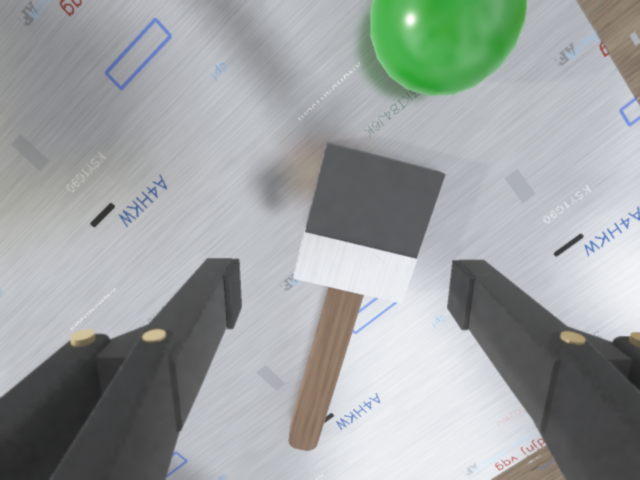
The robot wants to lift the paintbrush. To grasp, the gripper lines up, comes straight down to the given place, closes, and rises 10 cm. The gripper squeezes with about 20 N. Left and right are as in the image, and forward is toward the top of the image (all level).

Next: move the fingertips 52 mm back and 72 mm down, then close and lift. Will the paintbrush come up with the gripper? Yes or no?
Yes

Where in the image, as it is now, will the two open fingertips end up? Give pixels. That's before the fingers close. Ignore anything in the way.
(270, 317) and (401, 318)
